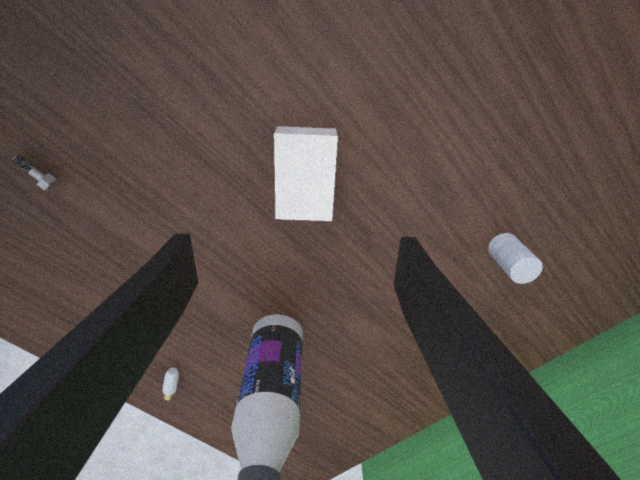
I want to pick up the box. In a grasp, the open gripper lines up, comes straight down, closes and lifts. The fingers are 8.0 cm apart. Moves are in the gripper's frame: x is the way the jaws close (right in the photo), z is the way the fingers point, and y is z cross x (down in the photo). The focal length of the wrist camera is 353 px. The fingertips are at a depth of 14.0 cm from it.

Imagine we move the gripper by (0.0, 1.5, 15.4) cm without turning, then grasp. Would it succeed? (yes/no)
yes

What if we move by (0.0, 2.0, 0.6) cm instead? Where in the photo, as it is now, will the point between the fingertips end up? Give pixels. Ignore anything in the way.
(297, 291)

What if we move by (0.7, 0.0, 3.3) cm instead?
(313, 224)
